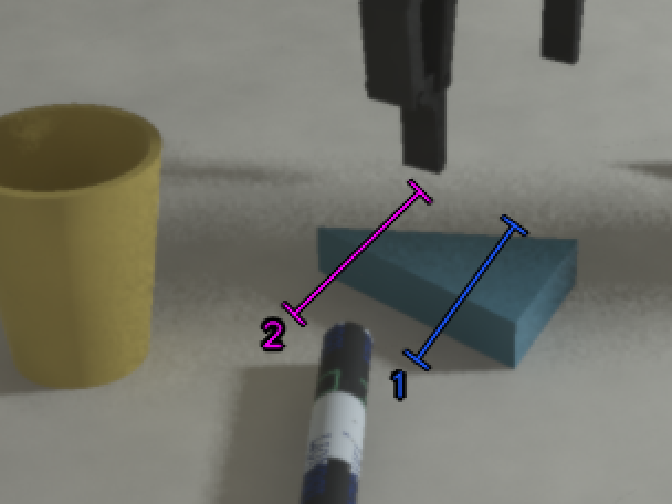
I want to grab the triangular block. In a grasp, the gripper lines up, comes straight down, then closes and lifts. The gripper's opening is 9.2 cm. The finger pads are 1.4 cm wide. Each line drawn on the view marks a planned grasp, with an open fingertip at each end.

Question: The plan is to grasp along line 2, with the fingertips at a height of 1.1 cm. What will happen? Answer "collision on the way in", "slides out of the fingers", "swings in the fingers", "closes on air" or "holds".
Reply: holds
